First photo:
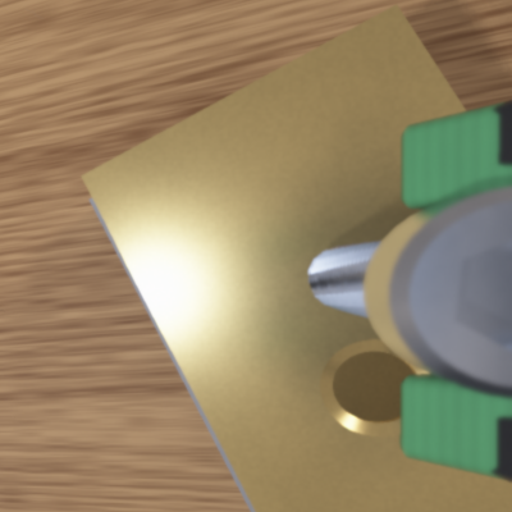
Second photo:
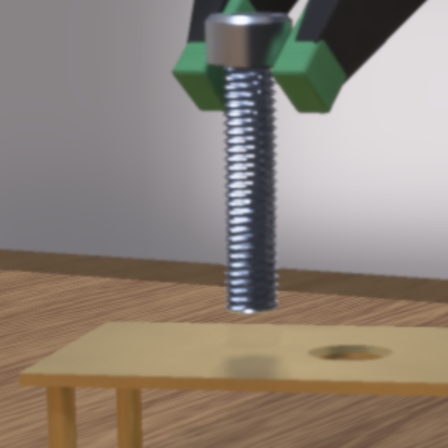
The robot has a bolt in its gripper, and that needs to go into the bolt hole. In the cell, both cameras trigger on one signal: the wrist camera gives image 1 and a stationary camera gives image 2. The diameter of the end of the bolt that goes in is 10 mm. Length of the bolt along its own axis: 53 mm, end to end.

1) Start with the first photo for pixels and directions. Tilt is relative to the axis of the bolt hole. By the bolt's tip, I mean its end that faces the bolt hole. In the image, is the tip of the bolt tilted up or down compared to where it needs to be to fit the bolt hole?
up

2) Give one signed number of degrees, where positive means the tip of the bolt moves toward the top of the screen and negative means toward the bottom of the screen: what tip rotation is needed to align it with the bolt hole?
-3

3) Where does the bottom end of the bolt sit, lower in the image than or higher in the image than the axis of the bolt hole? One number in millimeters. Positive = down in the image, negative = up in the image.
-17.6

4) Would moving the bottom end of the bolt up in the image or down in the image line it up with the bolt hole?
down

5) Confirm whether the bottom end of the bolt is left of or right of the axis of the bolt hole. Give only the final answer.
left

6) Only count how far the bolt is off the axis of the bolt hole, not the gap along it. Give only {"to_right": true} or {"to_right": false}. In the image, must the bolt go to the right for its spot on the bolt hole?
{"to_right": true}

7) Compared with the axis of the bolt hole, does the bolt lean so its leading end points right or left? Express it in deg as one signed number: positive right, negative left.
3

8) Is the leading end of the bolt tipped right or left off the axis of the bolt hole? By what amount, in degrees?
right, 3 degrees

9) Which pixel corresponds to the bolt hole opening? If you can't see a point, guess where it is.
(378, 388)

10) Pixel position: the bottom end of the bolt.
(346, 277)

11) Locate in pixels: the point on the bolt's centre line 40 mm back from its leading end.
(454, 286)

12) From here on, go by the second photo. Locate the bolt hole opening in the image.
(350, 352)

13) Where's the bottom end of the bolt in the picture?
(251, 309)

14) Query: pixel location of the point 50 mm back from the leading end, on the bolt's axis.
(249, 33)

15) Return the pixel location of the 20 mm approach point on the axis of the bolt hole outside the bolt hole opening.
(349, 242)

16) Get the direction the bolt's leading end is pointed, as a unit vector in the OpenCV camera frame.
[0.00, 0.98, 0.22]

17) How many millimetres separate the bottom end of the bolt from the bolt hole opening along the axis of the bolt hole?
7.3 mm

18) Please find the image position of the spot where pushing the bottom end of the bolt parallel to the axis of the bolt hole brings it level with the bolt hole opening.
(252, 348)

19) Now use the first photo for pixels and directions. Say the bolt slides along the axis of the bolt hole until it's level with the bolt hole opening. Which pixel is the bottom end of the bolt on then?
(332, 278)
